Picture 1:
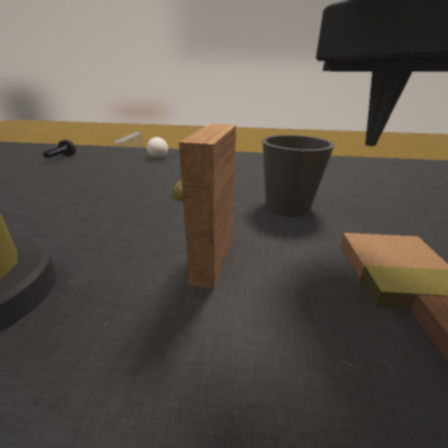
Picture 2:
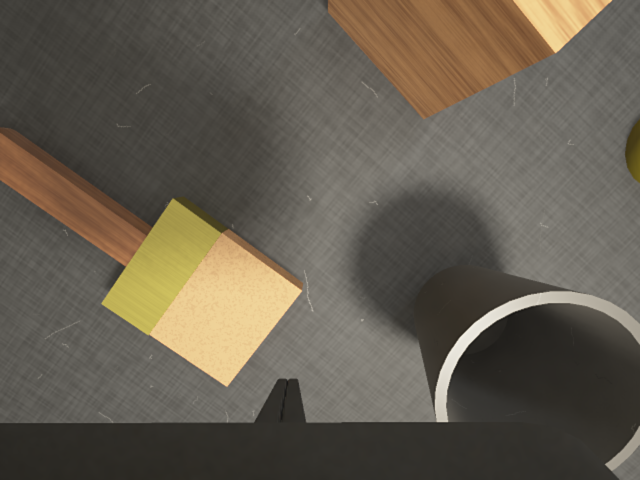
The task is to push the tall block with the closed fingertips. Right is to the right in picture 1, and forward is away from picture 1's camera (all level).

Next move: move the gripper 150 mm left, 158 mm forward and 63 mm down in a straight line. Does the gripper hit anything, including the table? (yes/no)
yes
